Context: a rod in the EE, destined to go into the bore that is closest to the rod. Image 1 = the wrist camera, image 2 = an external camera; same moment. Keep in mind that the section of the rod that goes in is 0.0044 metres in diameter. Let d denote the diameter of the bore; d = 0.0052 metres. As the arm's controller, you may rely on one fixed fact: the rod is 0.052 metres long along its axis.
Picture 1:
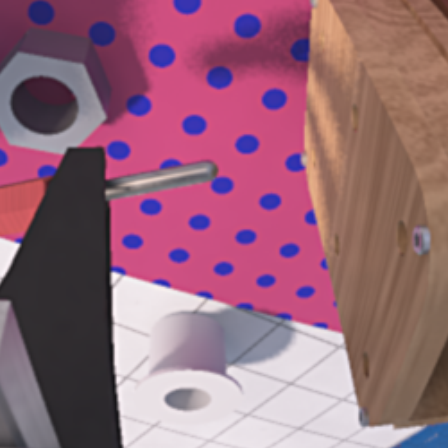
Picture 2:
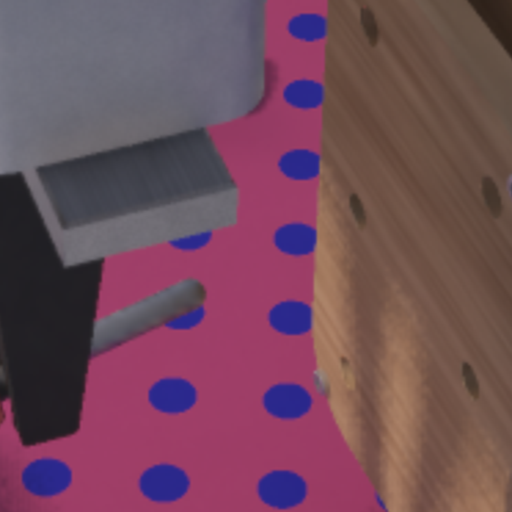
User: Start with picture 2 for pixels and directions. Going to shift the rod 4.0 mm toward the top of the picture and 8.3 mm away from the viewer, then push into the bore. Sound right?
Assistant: Not yet. Tilt the rod's back end 7.7 deg toward the top of the picture and 7.0 deg away from the viewer, pivoting on its leading end. Then make that move, and slide it straight in.
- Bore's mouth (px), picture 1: [354, 117]
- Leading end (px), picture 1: [218, 168]
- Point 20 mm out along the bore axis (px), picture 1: [254, 121]
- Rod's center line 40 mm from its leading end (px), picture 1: [31, 204]
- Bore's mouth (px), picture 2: [357, 211]
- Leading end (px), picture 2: [203, 288]
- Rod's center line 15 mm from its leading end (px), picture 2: [110, 332]
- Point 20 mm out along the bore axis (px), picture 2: [228, 250]
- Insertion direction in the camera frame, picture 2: [0.92, -0.29, 0.25]
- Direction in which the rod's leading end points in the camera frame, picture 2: [0.84, -0.41, 0.36]
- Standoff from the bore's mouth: 27.5 mm
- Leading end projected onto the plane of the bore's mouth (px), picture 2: [384, 233]
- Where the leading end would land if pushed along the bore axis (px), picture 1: [354, 162]
